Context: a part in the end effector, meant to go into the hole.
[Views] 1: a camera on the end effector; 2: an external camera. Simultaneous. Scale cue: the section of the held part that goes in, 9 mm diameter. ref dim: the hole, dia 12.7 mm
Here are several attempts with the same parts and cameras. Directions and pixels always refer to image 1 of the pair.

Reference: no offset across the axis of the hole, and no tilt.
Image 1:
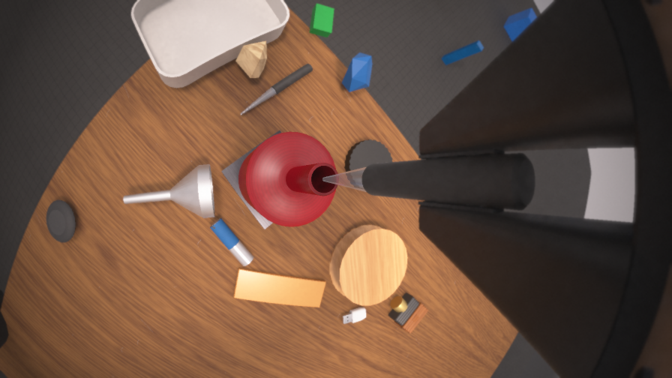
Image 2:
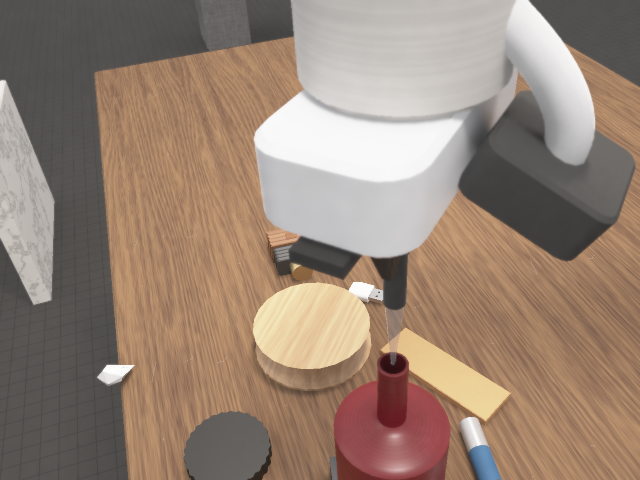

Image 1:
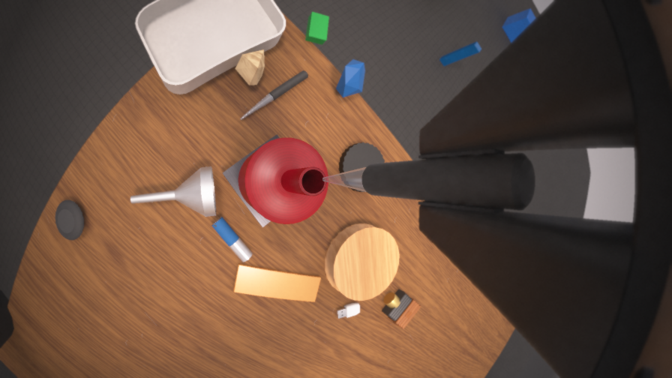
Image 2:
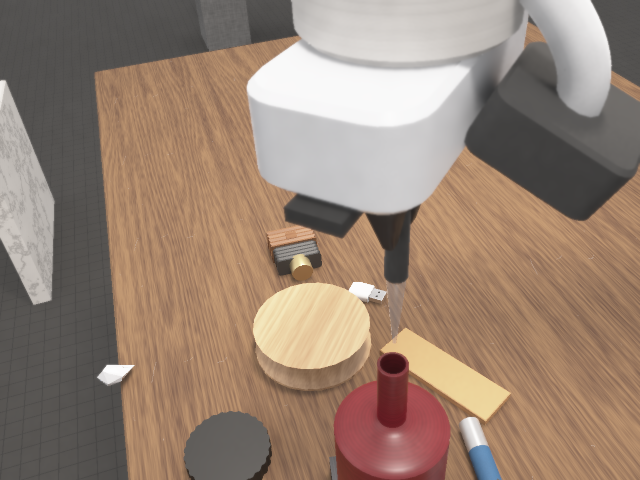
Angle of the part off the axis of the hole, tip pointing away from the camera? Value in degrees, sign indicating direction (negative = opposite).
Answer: 0
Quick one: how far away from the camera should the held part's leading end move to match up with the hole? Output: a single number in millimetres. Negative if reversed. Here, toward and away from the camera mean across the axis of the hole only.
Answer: +1
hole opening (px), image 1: (313, 181)
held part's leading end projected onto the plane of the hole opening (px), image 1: (311, 179)
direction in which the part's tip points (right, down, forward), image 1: [-0.42, -0.04, 0.90]

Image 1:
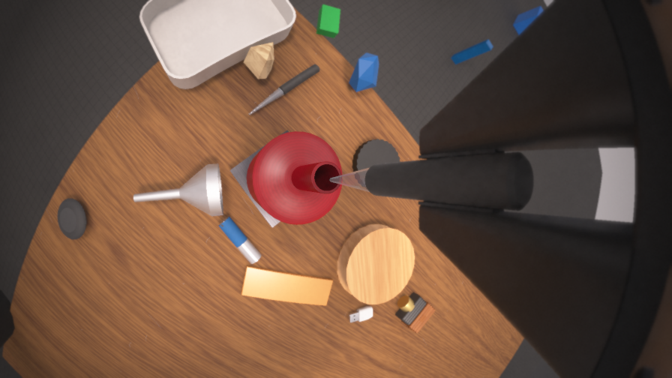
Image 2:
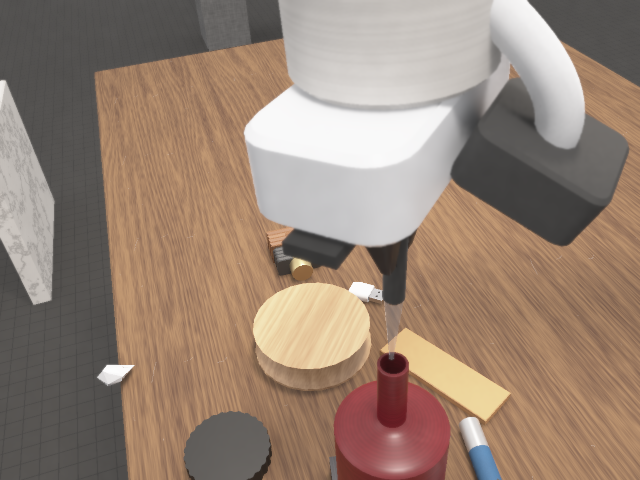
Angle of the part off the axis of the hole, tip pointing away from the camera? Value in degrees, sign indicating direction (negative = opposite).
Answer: +1
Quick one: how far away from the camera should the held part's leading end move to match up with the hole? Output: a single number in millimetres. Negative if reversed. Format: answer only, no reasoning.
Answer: -1
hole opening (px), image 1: (327, 177)
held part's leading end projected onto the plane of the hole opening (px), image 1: (329, 179)
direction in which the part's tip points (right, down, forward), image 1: [-0.37, -0.03, 0.93]

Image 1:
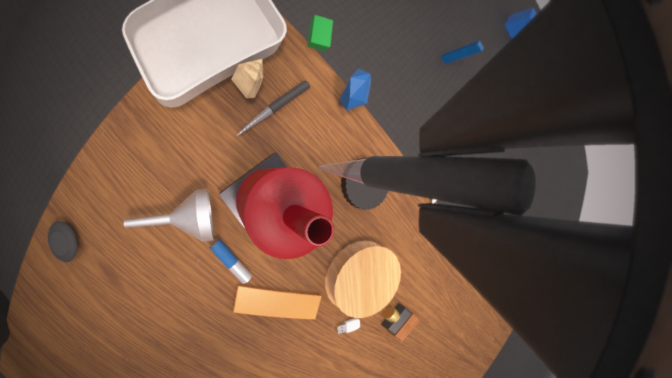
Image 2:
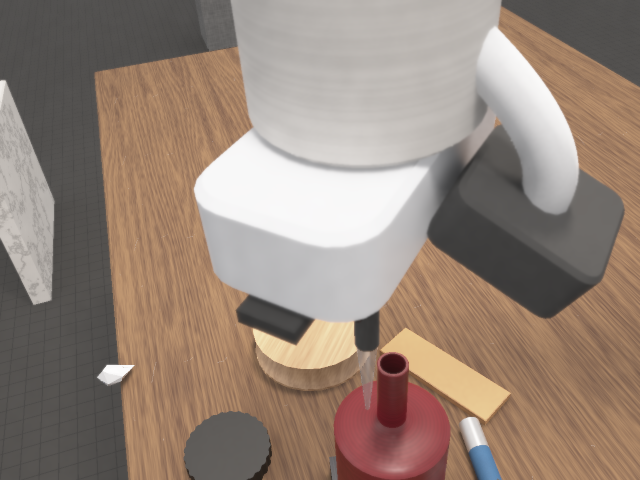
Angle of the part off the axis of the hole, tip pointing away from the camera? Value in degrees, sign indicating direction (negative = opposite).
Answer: -1
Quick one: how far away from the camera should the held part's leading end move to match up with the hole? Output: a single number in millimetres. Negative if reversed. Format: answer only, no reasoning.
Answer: +10
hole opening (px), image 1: (320, 231)
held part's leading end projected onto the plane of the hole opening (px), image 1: (318, 167)
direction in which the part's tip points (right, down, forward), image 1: [-0.45, -0.11, 0.89]
